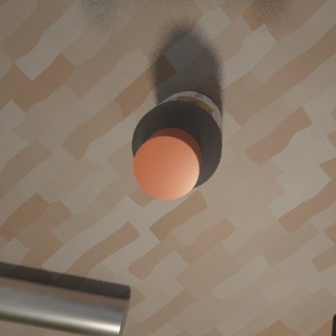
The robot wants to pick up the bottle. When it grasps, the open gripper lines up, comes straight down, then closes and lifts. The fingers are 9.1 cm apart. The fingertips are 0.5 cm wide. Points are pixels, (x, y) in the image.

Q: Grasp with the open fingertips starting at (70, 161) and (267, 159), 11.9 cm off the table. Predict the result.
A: It's held firmly, and lifts cleanly.
